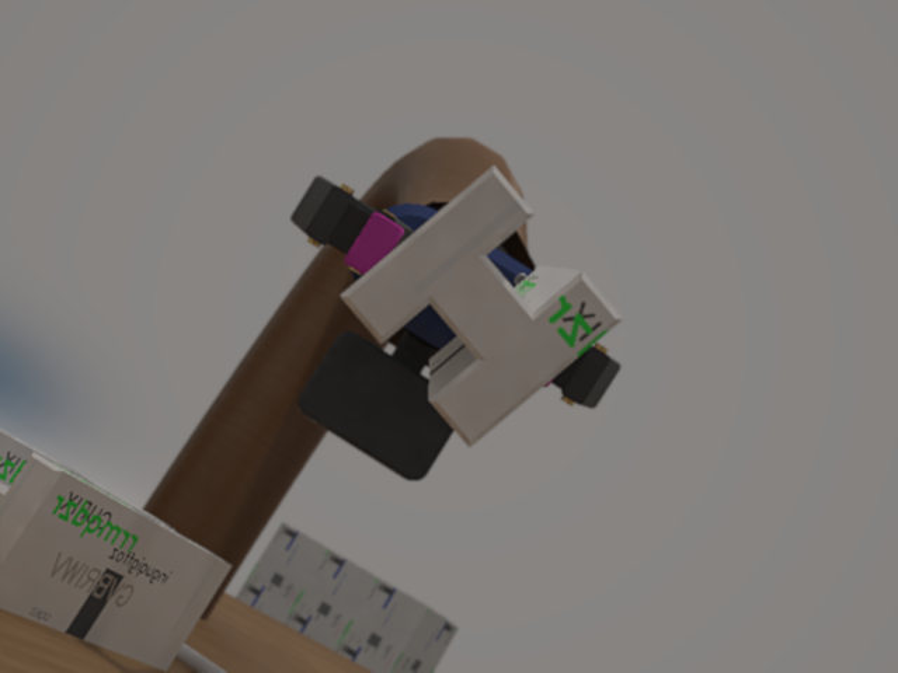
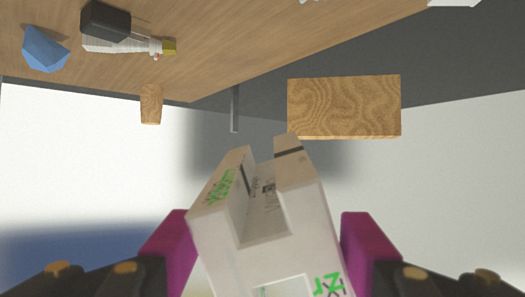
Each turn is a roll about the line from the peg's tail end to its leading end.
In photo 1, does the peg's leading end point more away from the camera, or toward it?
toward
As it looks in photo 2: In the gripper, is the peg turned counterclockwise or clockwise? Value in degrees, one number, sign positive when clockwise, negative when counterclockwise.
-18
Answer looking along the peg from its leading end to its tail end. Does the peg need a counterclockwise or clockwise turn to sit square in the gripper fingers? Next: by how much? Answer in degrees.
counterclockwise, 18°
